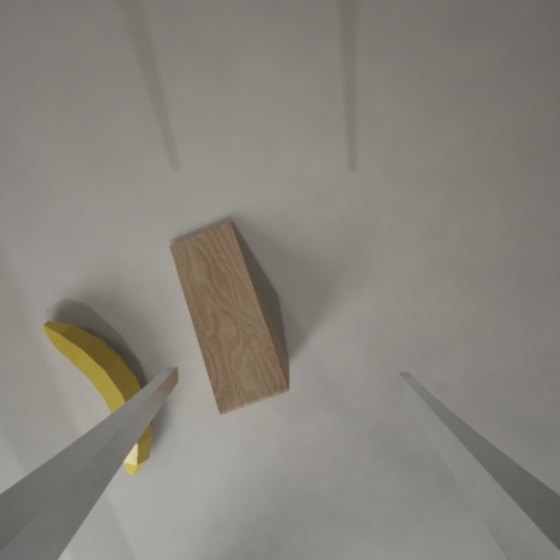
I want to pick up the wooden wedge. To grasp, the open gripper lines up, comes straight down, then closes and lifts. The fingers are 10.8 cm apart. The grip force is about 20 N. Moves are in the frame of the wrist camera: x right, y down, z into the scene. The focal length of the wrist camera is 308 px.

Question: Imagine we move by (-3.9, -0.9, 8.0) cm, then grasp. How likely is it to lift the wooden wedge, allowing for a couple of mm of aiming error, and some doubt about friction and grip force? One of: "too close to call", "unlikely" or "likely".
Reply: likely

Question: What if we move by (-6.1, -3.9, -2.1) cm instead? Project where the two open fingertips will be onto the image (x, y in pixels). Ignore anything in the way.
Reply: (21, 298) and (270, 302)

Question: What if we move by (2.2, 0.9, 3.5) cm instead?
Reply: (233, 371) and (412, 375)

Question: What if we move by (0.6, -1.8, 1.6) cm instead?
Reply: (199, 332) and (396, 336)

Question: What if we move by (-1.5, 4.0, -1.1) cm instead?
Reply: (138, 467) and (372, 474)
